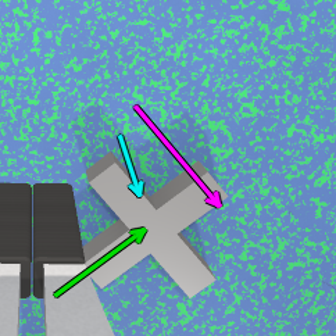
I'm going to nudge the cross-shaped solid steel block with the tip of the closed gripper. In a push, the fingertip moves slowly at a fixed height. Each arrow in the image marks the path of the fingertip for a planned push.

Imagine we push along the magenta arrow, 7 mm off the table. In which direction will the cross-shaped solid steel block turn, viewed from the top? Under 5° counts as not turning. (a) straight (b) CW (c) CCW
b
